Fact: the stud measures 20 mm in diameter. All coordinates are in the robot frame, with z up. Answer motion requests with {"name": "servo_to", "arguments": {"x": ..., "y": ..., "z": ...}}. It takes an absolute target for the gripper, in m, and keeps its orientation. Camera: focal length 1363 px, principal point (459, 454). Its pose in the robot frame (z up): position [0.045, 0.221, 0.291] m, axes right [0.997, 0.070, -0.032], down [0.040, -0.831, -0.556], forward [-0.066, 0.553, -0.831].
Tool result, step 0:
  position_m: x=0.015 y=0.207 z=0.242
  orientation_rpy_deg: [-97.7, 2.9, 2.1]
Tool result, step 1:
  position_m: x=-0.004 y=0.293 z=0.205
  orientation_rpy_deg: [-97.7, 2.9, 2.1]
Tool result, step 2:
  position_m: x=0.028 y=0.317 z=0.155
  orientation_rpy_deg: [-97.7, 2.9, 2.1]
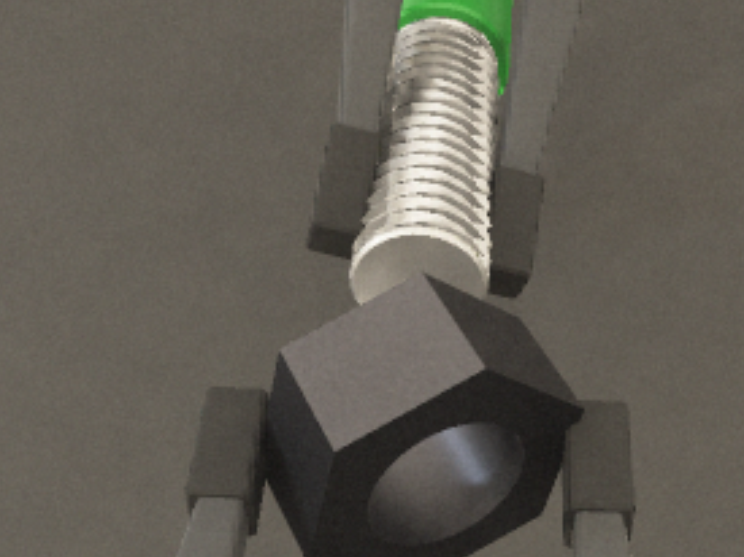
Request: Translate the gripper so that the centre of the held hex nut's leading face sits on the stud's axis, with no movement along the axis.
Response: {"name": "servo_to", "arguments": {"x": 0.030, "y": 0.316, "z": 0.150}}
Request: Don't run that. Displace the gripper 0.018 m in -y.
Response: {"name": "servo_to", "arguments": {"x": 0.028, "y": 0.299, "z": 0.155}}
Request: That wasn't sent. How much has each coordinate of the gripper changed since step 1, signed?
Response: x=0.032 y=0.024 z=-0.050
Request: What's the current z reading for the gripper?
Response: 0.155
